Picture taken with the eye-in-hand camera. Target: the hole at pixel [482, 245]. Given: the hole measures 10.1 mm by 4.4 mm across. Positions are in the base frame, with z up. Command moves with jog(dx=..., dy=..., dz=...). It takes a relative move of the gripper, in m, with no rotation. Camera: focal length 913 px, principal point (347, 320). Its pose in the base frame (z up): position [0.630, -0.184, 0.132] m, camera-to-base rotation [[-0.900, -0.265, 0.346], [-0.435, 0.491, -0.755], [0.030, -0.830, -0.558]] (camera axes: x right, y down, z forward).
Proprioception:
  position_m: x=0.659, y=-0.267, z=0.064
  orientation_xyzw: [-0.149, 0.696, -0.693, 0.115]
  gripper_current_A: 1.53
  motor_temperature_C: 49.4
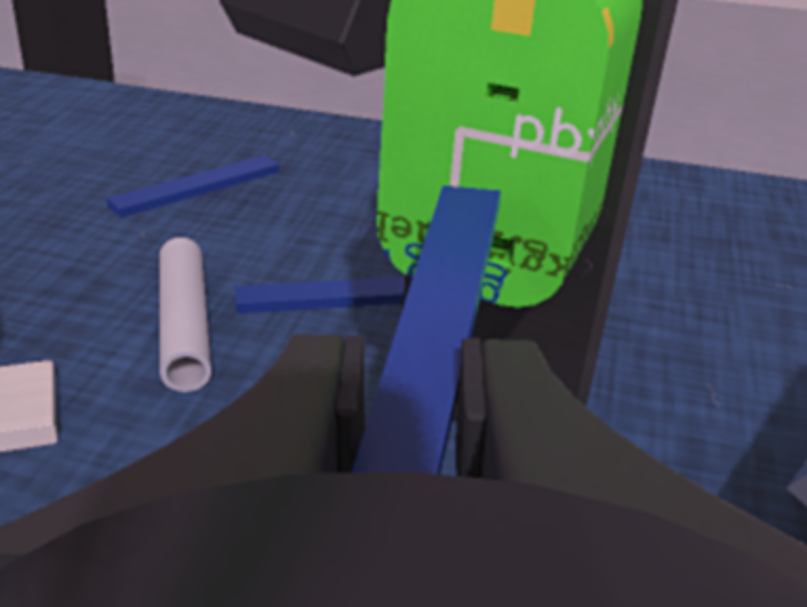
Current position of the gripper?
x=0.659, y=-0.267, z=0.064

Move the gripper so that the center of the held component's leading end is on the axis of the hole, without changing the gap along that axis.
jog(dx=0.000, dy=0.000, dz=-0.013)
